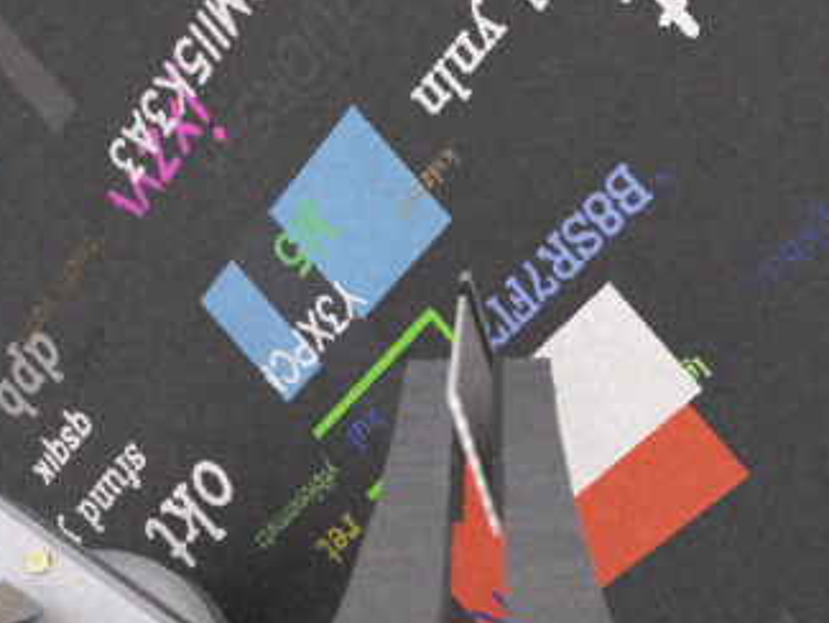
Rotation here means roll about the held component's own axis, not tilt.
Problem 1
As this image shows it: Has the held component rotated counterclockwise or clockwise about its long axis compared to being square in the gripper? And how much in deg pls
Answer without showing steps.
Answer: 16° counterclockwise
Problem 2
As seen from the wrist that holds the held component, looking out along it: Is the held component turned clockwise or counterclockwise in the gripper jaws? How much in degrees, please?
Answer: 16° counterclockwise
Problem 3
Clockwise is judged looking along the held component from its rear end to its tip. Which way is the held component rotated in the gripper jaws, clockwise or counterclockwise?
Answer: counterclockwise
